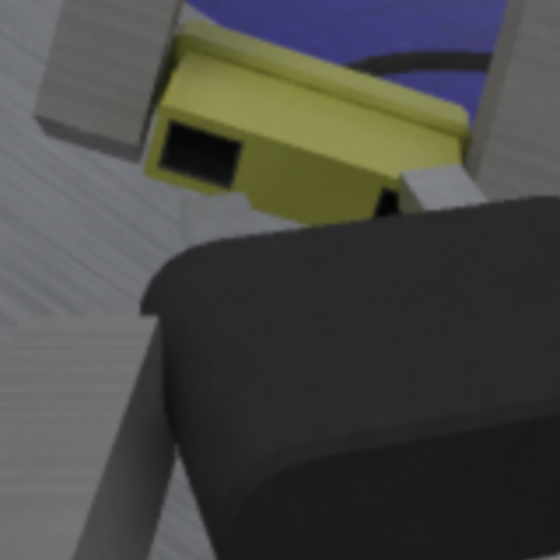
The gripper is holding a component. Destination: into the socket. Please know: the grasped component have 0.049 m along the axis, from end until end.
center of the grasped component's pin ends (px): (321, 197)
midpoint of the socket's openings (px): (306, 188)
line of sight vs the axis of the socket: 21°
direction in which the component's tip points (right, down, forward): [-0.34, -0.60, 0.72]
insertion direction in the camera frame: [-0.04, -0.53, 0.85]
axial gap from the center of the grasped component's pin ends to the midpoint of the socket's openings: 5.4 mm
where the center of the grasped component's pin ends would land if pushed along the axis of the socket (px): (323, 178)

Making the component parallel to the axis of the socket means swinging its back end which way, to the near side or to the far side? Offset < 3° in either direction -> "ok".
near side

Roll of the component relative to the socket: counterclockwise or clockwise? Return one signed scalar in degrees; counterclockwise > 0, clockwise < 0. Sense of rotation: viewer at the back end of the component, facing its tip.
18

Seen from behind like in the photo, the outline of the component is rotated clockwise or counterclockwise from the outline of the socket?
counterclockwise

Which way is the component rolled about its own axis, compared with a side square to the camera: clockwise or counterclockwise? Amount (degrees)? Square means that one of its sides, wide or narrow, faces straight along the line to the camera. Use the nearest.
27° clockwise

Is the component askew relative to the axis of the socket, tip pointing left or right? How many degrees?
19° left

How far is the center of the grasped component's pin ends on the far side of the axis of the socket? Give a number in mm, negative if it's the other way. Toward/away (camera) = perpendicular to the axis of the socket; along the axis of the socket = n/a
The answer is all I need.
-1.3

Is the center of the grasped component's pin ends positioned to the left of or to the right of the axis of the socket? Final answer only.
right

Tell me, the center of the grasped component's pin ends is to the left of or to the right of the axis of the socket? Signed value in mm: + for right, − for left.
1.6
